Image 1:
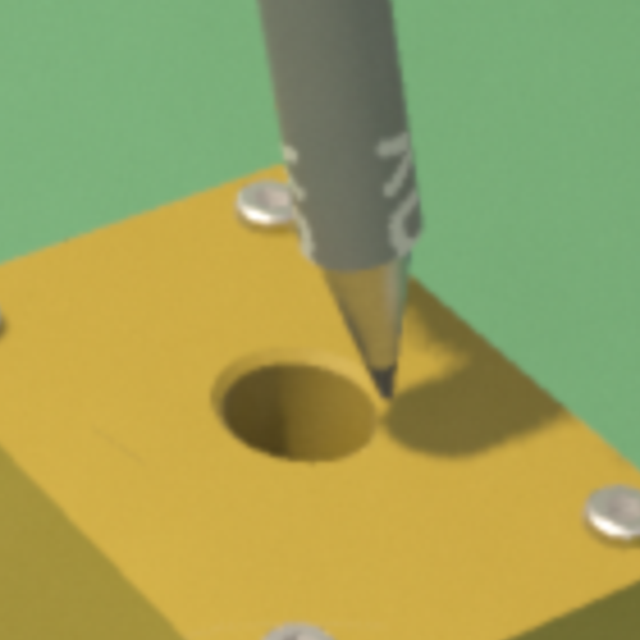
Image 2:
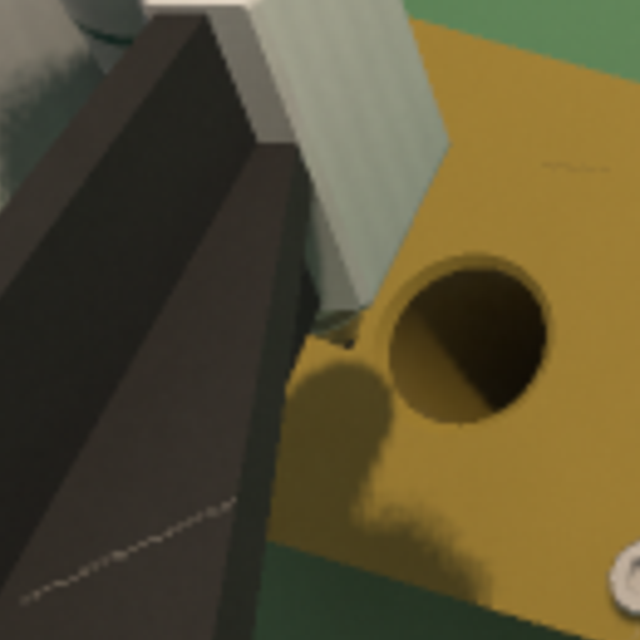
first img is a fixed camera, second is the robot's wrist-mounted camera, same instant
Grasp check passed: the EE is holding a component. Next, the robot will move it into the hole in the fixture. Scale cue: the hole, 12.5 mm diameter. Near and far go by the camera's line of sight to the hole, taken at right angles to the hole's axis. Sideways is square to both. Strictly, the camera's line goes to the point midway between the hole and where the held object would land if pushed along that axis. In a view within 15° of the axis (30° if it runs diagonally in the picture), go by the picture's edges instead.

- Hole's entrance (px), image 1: (301, 403)
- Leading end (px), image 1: (387, 397)
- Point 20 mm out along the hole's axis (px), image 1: (335, 193)
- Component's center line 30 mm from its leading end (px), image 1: (334, 64)
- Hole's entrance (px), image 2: (463, 343)
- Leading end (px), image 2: (349, 343)
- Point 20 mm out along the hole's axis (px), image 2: (355, 298)
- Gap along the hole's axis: 4.3 mm
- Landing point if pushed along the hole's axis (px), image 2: (372, 352)
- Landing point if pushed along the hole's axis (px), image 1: (378, 440)

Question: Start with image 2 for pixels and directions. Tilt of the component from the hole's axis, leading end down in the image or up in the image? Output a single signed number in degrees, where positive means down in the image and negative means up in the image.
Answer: 13

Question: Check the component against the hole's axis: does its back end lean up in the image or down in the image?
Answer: Up

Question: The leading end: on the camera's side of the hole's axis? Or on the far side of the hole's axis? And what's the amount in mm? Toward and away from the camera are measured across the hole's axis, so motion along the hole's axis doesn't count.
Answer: Far side, 6.4 mm

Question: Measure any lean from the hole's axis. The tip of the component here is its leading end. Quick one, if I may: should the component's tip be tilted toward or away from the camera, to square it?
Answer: Toward

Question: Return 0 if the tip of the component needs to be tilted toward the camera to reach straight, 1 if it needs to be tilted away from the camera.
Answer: 0

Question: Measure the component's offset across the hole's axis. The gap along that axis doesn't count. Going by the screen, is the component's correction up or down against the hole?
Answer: The correction is up on the screen.

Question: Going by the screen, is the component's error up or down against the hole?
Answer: The error is down on the screen.
